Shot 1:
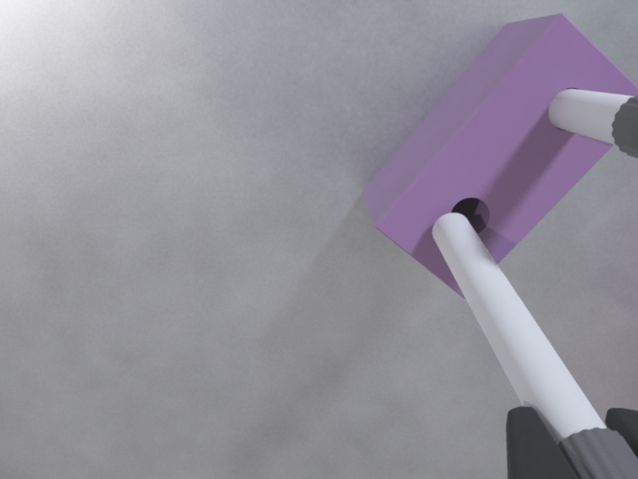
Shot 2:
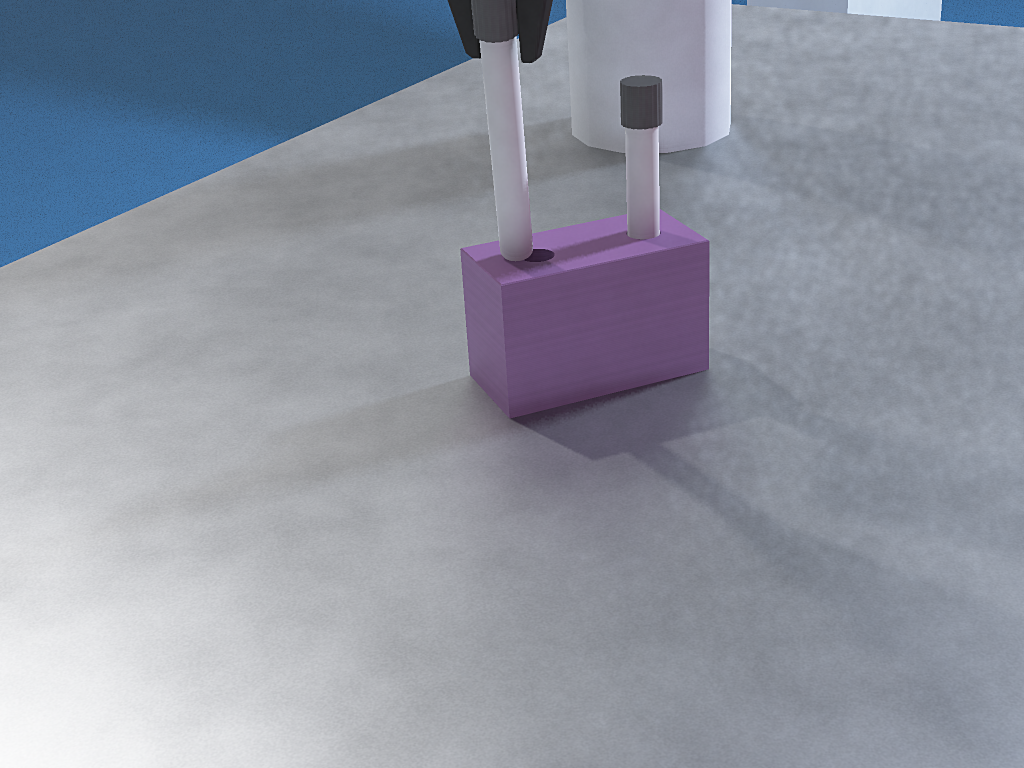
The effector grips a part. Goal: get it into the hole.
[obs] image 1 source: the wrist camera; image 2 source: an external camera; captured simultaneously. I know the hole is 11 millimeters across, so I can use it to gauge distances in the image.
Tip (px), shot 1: (449, 227)
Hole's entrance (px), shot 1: (469, 216)
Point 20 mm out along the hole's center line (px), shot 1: (490, 238)
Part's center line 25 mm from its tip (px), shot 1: (480, 278)
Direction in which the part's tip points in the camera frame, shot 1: [-0.10, -0.52, 0.85]
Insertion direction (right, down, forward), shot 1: [0.00, -0.31, 0.95]
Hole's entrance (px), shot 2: (537, 255)
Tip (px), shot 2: (516, 252)
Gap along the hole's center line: 1 mm
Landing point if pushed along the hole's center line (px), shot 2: (517, 256)
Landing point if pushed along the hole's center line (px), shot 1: (448, 226)
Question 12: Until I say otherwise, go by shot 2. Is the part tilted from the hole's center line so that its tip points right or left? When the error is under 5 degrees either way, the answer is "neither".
neither
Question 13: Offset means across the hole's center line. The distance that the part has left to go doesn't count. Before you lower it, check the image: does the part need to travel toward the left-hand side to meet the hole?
No
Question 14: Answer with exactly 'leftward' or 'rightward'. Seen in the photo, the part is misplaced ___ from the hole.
leftward
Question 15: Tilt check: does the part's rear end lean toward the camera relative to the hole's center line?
Yes
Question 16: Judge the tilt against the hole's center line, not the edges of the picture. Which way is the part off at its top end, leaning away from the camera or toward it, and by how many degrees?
Toward the camera, 14°
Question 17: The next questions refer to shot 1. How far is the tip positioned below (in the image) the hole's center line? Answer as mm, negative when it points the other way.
3
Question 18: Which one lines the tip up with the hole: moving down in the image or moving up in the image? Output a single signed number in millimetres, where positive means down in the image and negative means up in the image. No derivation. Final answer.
-3
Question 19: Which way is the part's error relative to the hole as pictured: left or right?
Left
